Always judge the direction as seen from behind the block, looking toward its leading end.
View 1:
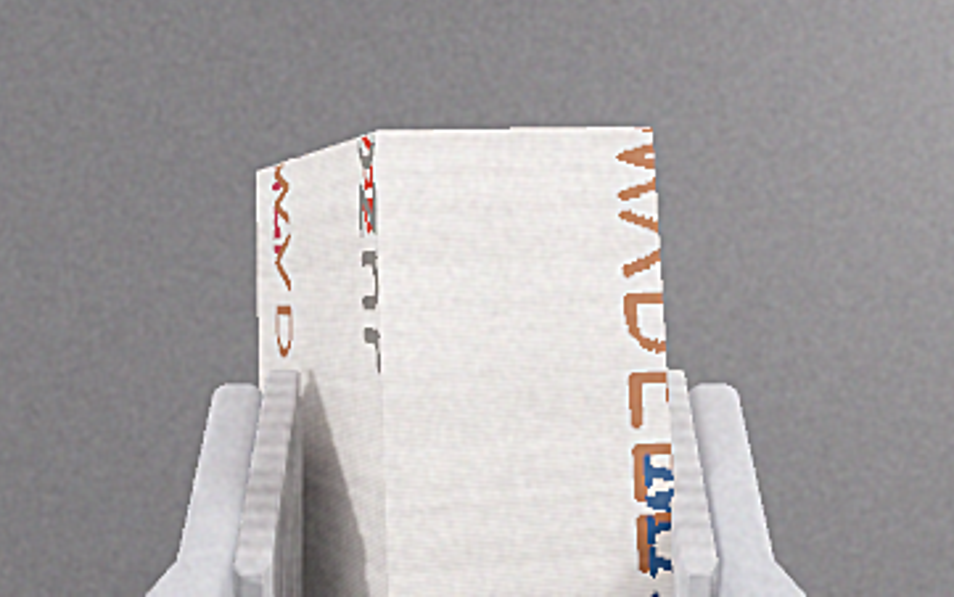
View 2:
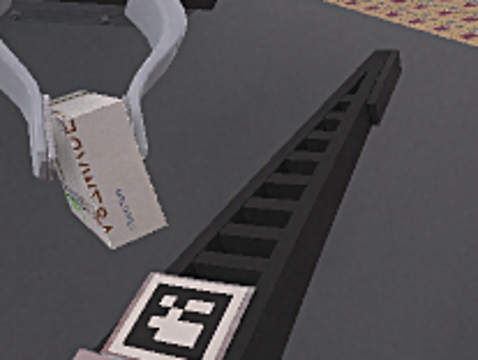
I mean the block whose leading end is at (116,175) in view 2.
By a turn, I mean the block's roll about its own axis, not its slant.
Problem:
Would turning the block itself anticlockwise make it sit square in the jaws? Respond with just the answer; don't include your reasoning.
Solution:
yes
